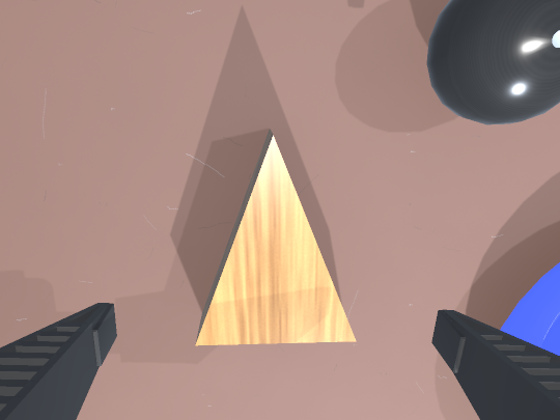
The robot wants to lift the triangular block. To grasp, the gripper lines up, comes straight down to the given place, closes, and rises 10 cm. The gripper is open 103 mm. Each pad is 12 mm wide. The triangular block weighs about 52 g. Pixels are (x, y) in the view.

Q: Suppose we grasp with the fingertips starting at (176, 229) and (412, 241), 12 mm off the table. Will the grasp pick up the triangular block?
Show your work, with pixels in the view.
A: Way in: clear.
The fingers overlap it by 16 mm from their tips.
Width at the pads: 37 mm
Once gripped, the pads press on it about 20° from head-on.
Weight: about 52 g
Center of mass: (273, 268), 15 mm horizontally from the middle of where it's gripped
The pads can hold that.
Answer: Yes.
